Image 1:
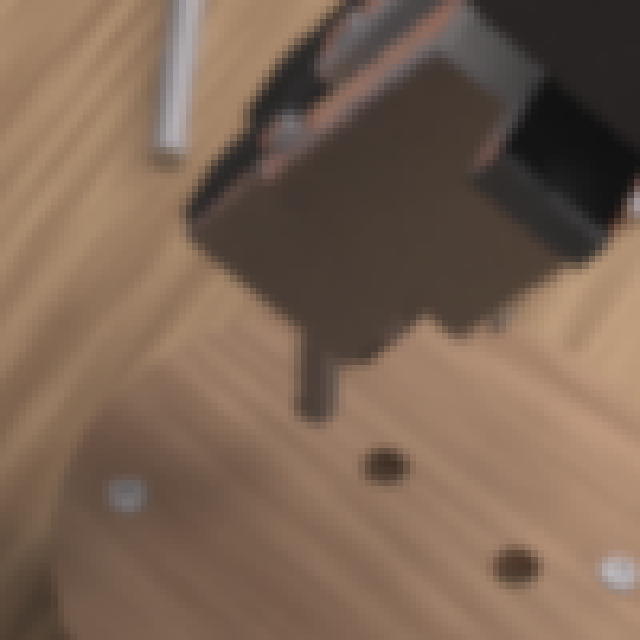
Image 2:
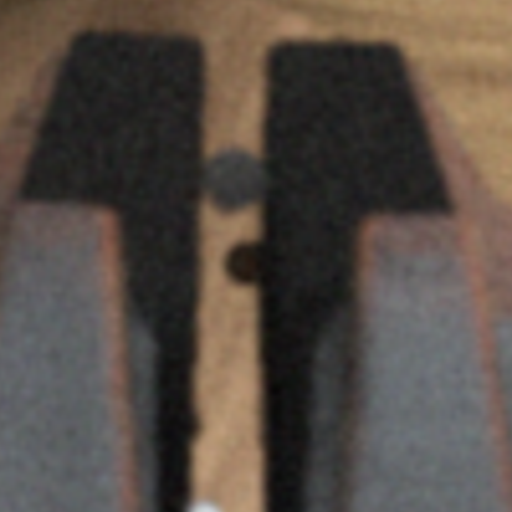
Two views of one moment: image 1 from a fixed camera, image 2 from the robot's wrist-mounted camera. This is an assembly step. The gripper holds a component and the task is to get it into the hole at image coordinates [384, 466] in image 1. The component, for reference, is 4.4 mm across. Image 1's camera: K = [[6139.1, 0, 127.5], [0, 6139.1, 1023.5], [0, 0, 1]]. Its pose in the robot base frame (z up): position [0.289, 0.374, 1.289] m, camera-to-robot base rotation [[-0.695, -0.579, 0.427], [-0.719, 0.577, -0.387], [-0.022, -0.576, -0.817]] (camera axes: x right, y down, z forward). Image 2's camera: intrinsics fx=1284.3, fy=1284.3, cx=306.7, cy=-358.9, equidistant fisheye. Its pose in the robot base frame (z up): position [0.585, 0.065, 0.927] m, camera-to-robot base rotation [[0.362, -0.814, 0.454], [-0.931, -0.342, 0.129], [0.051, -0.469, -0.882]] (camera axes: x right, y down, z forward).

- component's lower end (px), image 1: (316, 408)
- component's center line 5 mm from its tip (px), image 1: (318, 377)
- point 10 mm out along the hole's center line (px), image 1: (385, 405)
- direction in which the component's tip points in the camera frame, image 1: [-0.02, 0.58, 0.82]
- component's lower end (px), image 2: (228, 194)
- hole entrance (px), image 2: (246, 263)
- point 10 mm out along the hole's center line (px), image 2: (247, 263)
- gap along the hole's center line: 8.2 mm
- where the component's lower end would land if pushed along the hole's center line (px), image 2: (228, 198)
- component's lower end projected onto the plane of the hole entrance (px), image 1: (315, 459)
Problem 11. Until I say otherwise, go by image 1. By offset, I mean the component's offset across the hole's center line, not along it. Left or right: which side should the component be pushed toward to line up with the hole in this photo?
right
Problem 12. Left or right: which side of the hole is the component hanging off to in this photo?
left
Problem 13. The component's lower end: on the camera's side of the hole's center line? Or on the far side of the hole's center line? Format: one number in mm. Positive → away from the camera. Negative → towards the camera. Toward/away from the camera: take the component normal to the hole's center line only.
1.0
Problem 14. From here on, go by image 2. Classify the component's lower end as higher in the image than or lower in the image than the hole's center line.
higher
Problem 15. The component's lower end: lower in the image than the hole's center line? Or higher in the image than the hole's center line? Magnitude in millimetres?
higher, 7.2 mm
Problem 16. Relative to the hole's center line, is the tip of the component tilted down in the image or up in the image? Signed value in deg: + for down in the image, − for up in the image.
-2.0
